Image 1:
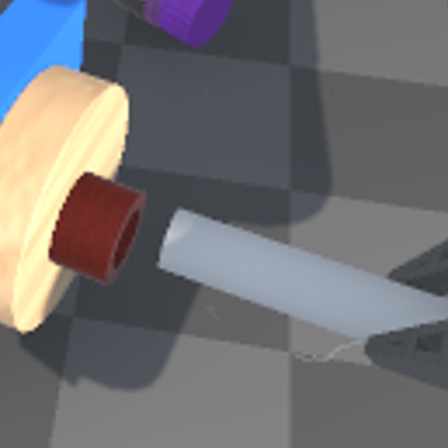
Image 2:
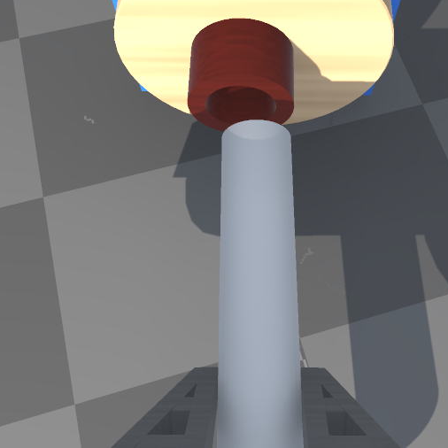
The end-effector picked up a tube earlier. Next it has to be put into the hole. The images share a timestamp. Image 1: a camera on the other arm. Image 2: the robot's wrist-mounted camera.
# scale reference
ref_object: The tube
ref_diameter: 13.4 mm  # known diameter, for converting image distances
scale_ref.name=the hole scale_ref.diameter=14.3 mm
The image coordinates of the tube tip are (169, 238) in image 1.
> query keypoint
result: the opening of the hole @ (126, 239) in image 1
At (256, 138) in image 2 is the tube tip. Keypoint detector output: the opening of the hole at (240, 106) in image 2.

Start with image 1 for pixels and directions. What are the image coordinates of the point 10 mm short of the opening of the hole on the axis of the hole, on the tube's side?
(170, 256)
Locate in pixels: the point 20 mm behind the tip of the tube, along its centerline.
(261, 270)
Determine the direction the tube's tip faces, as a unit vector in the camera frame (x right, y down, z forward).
[-0.90, -0.31, 0.30]
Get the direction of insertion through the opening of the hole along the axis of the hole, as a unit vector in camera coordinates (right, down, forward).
[-0.89, -0.34, 0.30]
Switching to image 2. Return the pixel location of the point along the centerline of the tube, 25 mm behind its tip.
(257, 260)
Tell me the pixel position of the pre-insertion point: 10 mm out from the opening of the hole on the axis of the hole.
(239, 149)
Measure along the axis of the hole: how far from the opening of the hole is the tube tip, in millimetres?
8.5 mm
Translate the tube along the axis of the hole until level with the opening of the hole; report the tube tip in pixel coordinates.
(257, 102)
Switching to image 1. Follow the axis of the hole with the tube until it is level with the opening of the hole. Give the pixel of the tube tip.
(133, 223)
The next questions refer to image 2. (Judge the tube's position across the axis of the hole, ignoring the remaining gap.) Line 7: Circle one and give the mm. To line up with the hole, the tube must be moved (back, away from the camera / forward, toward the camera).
Back, away from the camera, 1.8 mm
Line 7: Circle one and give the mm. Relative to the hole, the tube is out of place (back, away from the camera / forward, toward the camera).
Forward, toward the camera, 1.8 mm
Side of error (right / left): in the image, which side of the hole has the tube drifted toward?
Right
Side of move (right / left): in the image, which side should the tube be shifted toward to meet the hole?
Left
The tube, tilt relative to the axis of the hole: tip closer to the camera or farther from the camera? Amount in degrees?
2° farther
